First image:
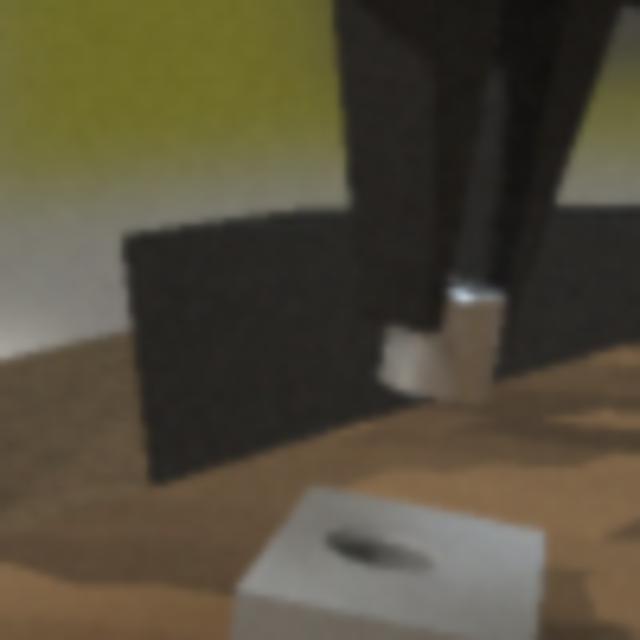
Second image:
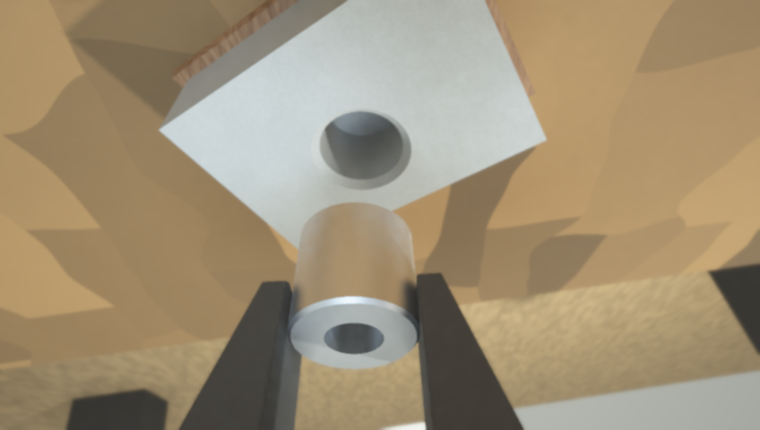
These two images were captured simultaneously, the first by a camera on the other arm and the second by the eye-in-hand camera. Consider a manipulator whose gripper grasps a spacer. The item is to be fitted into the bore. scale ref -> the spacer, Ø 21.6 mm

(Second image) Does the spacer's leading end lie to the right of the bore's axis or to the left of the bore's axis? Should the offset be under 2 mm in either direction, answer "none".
none

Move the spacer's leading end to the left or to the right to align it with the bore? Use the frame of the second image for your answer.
Right

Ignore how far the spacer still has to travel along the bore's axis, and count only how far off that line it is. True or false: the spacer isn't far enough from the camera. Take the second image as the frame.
True

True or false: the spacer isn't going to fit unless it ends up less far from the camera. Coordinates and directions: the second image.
False
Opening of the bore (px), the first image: [386, 549]
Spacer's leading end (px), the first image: [434, 387]
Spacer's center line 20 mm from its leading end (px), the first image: [450, 288]
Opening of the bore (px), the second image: [361, 152]
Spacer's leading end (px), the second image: [356, 242]
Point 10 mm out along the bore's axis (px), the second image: [361, 177]
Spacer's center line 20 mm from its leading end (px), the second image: [354, 334]
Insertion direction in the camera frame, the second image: [-0.02, -0.70, 0.71]
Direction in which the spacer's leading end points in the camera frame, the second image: [-0.02, -0.70, 0.71]
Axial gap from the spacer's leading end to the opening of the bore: 36 mm
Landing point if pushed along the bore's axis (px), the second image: [358, 136]
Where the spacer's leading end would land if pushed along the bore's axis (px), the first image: [405, 556]
